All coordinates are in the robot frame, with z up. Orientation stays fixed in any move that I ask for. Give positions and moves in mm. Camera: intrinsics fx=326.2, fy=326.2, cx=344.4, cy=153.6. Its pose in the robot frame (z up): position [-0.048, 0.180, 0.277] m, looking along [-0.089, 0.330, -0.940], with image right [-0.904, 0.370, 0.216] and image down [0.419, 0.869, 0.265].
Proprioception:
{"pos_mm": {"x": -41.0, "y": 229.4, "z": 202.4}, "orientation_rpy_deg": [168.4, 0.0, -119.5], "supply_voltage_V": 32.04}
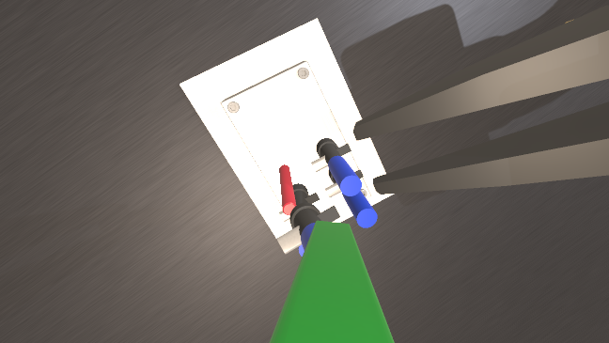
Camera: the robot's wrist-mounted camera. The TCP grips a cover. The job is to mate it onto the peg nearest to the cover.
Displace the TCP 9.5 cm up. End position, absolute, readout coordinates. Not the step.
{"x": -41.0, "y": 229.4, "z": 297.4}
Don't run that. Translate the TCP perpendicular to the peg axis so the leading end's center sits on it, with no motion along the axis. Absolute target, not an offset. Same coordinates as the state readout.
{"x": -35.3, "y": 227.4, "z": 202.4}
